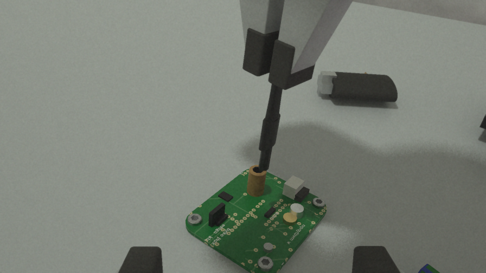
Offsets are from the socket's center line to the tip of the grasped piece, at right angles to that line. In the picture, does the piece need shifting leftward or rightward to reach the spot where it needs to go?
It needs shifting leftward.
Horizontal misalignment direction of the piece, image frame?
right
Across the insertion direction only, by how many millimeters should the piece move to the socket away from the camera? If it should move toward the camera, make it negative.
+12.6 mm
